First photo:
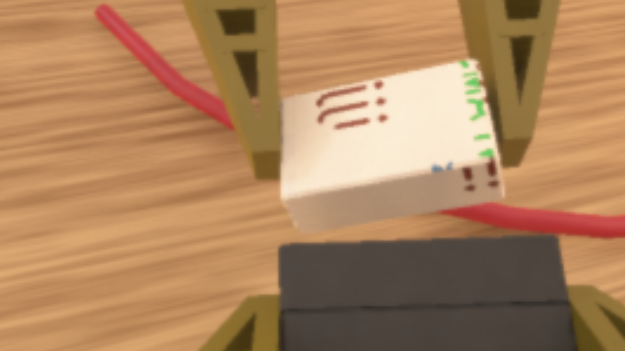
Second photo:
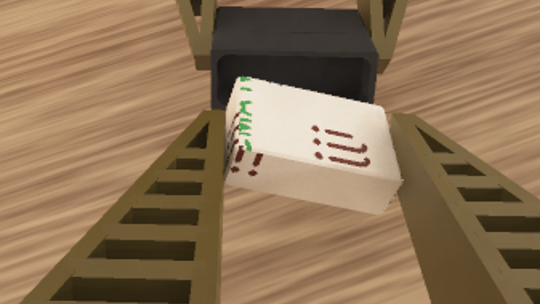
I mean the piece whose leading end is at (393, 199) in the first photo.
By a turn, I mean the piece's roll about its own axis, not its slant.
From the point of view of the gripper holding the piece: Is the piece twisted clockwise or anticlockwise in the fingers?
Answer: Clockwise

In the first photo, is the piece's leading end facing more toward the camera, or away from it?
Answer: Toward

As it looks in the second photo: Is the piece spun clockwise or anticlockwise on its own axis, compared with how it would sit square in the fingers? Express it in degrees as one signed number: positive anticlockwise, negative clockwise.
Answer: -14

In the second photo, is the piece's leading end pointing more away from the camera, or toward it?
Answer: Away

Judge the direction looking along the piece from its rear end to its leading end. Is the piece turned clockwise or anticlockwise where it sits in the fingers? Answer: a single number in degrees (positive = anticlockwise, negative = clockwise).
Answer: -14
